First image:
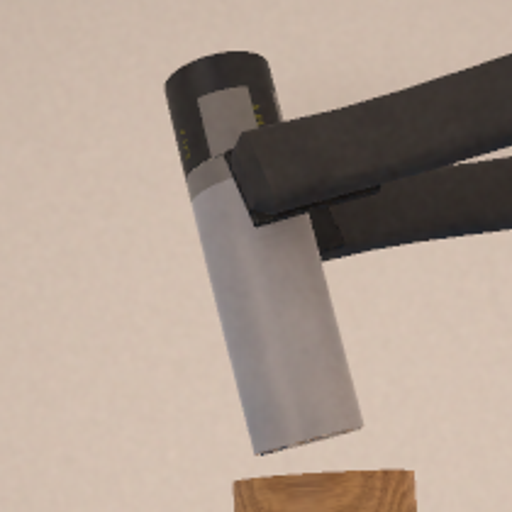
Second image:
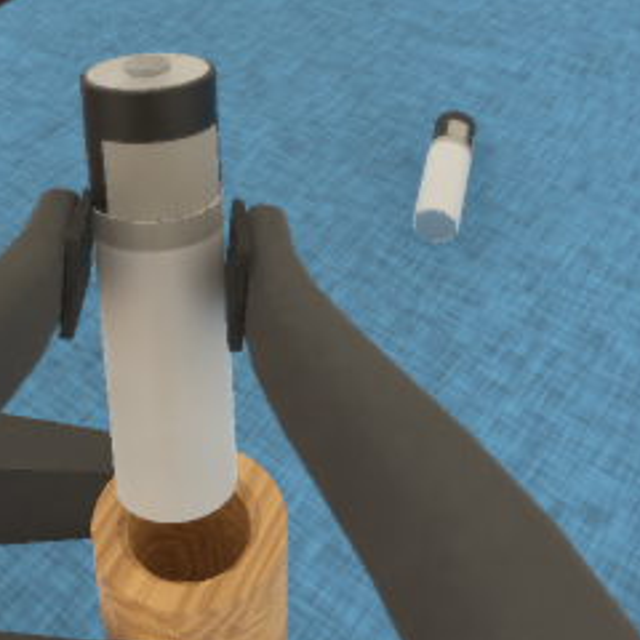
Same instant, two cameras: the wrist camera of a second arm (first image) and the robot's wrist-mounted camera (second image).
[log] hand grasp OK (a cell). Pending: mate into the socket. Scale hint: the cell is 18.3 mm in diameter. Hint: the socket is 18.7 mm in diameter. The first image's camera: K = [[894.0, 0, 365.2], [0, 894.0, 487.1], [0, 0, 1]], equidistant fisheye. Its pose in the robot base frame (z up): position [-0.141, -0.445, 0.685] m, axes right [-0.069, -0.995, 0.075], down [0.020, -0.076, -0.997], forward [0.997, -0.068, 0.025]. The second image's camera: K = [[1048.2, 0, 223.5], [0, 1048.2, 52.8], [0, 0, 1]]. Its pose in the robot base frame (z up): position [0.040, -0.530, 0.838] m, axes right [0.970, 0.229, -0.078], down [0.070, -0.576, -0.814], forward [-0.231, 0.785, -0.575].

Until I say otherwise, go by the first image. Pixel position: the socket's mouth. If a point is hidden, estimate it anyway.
(323, 477)

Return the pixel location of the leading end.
(310, 442)

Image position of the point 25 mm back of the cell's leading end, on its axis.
(271, 293)

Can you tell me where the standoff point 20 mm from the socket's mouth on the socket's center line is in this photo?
(316, 355)

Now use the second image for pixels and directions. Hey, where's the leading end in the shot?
(176, 482)

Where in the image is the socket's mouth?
(189, 520)

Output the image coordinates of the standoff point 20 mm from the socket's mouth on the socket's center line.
(182, 425)

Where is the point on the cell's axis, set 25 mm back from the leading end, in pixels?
(166, 335)

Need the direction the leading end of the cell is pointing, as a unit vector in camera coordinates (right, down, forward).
[0.05, 0.96, 0.27]

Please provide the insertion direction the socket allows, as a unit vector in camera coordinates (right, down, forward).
[0.03, 0.88, 0.47]

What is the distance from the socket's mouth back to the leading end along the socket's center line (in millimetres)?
5.5 mm

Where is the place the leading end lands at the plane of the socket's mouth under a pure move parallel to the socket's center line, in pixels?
(178, 507)

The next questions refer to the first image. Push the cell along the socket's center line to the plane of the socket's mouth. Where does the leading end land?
(312, 477)

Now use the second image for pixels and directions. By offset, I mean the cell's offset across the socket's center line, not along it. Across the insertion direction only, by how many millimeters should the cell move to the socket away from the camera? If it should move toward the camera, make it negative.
-2.5 mm

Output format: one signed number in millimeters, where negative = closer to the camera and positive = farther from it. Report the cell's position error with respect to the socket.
2.5

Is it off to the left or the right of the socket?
left

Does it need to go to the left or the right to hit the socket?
right

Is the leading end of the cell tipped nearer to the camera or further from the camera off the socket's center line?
Nearer

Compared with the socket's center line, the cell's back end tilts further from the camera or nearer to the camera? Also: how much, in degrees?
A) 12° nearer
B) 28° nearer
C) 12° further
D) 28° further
C

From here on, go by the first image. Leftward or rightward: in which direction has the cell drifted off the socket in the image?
Leftward

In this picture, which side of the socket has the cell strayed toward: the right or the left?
It has strayed toward the left.

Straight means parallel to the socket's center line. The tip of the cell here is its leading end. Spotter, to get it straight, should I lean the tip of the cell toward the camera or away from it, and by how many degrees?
Toward the camera, 4°

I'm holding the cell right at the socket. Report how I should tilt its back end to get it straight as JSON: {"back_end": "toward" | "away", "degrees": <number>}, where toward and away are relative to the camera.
{"back_end": "away", "degrees": 4}

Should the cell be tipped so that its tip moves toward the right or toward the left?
Its tip should move toward the left.

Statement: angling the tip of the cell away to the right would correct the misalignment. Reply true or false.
false
